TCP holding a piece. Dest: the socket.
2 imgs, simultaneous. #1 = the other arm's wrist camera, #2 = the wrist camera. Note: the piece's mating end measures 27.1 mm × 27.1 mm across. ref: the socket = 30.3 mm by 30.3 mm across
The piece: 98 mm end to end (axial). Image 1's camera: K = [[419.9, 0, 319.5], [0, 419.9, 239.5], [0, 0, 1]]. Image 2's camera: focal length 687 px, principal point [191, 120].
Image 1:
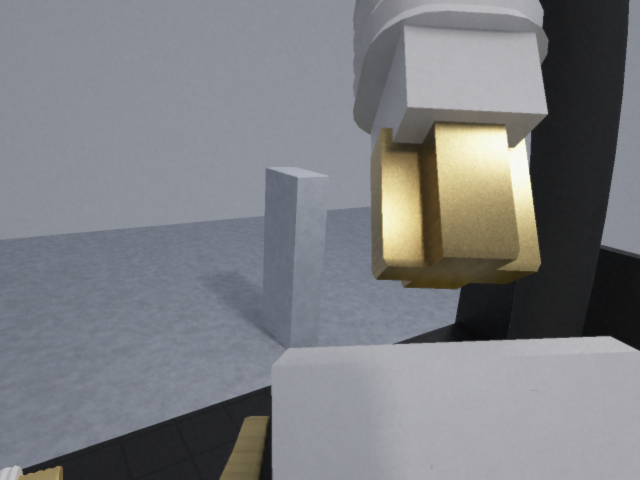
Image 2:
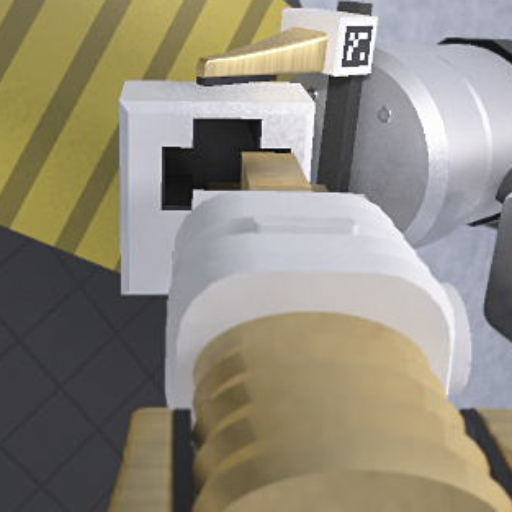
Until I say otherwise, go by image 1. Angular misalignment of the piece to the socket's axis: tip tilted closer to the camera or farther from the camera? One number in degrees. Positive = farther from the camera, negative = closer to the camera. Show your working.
Tip at [451, 275]
50 mm back along its center line: [435, 49]
If it were straight, that would be at [423, 43]
The difference has a component of 8.4 px farther from the camera
At about 3.08 px/mm, that's 8.4 / 3.08 = 2.7 mm
Its tail end leans asin(2.7 / 50) = 3° that way, so its tip points closer to the camera
Answer: -3

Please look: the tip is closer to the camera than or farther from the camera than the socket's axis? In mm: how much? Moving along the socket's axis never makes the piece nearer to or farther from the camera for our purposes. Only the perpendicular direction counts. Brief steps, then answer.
Image 1: tip at [451, 275], socket at [453, 343]
Image 2: tip at [264, 206], socket at [225, 179]
Let g be the gap along the axis, d the offset away from image 1's camera, and s the offset to the right in image 1
s ≈ 0.9 mm
In image 1 it looks 11.9 mm out along the axis: 1.0 g - 0.01 d = 11.9
In image 2 it looks 7.8 mm across the axis (right is positive): -0.84 d + 0.54 s = 7.8
Solving: g = 11.8 mm, d = -8.7 mm
Answer: 8.7 mm closer

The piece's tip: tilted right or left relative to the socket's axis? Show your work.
Tip at [451, 275]
50 mm back along its center line: [435, 49]
If it were straight, that would be at [423, 43]
The difference has a component of 11.4 px right
At about 4.91 px/mm, that's 11.4 / 4.91 = 2.3 mm
Its tail end leans asin(2.3 / 50) = 3° that way, so its tip points left
Answer: Left
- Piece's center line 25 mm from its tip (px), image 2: [276, 248]
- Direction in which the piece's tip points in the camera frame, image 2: [0.01, -0.22, 0.98]
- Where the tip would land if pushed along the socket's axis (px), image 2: [258, 187]
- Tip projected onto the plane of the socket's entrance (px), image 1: [459, 342]

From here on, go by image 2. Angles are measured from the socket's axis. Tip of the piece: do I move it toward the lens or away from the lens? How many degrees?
Toward the lens, 4°

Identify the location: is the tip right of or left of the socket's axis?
Right
